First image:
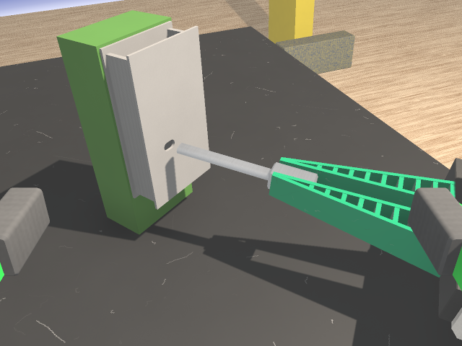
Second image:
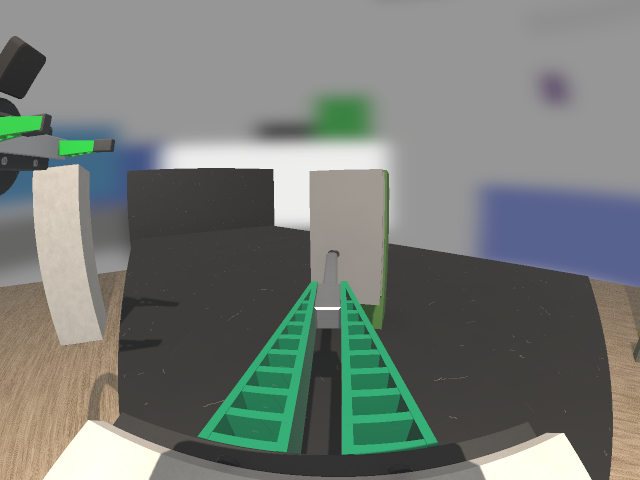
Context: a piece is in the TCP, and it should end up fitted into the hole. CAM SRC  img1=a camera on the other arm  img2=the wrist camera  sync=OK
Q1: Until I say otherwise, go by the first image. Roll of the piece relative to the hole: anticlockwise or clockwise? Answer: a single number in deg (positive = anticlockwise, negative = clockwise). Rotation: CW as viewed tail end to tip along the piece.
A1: 0

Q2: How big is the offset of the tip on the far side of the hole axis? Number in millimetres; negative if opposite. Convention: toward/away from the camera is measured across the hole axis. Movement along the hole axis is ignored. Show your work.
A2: The first image: tip at (179, 147), hole at (169, 145)
The second image: tip at (331, 255), hole at (333, 254)
Let g be the gap along the axis, d the offset away from the first image's camera, and s the offset downward in the first image
s ≈ -0.7 mm
In the first image it looks 6.3 mm out along the axis: 0.78 g + 0.63 d = 6.3
In the second image it looks 0.1 mm across the axis (down is positive): 0.99 d + 0.15 s = 0.1
Solving: g = 7.9 mm, d = 0.2 mm
So: +0.2

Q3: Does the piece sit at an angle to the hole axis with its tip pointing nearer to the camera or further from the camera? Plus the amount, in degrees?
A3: 15° nearer

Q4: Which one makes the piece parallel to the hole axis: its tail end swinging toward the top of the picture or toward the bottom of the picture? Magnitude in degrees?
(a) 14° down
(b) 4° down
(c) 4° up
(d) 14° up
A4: b
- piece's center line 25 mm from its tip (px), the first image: (217, 159)
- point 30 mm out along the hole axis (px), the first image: (207, 159)
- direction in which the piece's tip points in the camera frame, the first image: [-0.93, -0.28, 0.25]
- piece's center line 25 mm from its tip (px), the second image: (330, 268)
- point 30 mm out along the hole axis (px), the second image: (321, 263)
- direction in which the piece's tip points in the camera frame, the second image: [0.06, -0.28, 0.96]
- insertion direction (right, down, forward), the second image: [0.31, -0.15, 0.94]
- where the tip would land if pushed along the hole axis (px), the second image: (334, 253)
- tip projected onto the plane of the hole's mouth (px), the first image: (170, 144)

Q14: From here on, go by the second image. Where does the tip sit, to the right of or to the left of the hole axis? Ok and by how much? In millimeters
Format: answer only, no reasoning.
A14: 0.6 mm right
